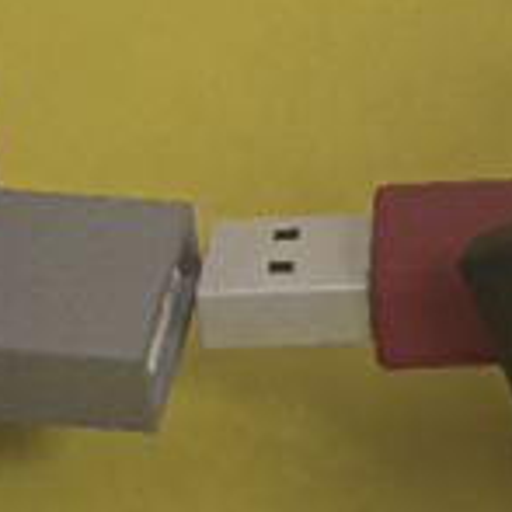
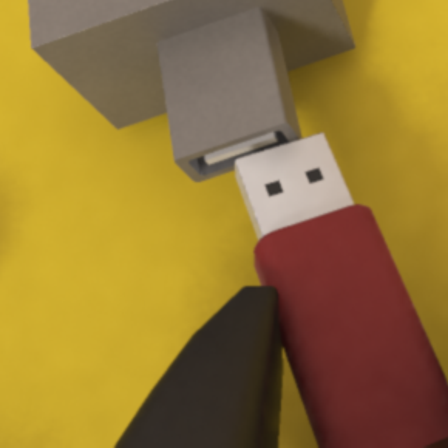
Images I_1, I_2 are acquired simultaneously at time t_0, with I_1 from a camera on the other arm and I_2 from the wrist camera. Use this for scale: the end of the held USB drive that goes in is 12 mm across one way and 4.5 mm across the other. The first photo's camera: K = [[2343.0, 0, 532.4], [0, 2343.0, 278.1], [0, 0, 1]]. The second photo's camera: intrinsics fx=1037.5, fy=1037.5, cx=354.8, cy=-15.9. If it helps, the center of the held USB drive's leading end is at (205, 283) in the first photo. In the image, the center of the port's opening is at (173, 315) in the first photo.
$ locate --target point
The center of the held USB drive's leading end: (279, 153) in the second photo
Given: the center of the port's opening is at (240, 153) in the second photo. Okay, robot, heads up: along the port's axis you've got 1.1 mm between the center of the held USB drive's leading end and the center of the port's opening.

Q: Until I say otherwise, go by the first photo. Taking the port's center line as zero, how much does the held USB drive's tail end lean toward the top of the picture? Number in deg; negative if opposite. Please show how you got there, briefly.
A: Tip at (205, 283)
10 mm back along its center line: (347, 277)
If it were straight, that would be at (345, 293)
The difference has a component of 16.7 px toward the top of the picture
At about 14.19 px/mm, that's 16.7 / 14.19 = 1.2 mm
Its tail end leans asin(1.2 / 10) = 7° that way, so its tip points toward the bottom of the picture
Answer: +7

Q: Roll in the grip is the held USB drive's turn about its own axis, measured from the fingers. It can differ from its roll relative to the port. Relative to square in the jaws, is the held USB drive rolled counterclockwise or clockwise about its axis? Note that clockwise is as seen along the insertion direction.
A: clockwise

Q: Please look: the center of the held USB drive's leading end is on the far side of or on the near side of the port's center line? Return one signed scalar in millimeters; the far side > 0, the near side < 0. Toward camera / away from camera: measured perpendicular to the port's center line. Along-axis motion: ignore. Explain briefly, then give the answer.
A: The first photo: tip at (205, 283), port at (173, 315)
The second photo: tip at (279, 153), port at (240, 153)
Let g be the gap along the axis, d the offset away from the first photo's camera, and s the offset downward in the first photo
s ≈ -2.4 mm
In the first photo it looks 2.0 mm out along the axis: 0.97 g + 0.24 d = 2.0
In the second photo it looks 4.9 mm across the axis (right is positive): 0.85 d - 0.53 s = 4.9
Solving: g = 1.0 mm, d = 4.3 mm
Answer: +4.3

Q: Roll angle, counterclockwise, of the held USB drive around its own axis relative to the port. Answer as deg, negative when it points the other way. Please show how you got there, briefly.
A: Across its tip, its midline runs from (202, 254) to (208, 311)
Matched to the port, that would run from (201, 260) to (209, 305)
So it's rolled about 19° clockwise
Answer: -19

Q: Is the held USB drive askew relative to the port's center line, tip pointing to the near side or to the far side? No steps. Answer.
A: near side

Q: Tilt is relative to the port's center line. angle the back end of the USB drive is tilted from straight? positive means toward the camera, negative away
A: -6°
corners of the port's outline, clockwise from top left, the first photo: (189, 224), (198, 277), (157, 410), (147, 357)
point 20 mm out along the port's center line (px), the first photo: (461, 337)
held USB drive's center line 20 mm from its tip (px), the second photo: (334, 293)
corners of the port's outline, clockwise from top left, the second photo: (186, 161), (280, 129), (292, 145), (201, 176)
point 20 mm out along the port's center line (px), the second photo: (268, 303)
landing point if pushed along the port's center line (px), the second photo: (277, 146)
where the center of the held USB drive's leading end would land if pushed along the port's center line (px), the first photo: (191, 282)

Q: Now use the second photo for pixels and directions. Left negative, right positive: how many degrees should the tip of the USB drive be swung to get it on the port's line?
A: 8°

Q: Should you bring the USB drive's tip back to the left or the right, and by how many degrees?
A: The right, 8°
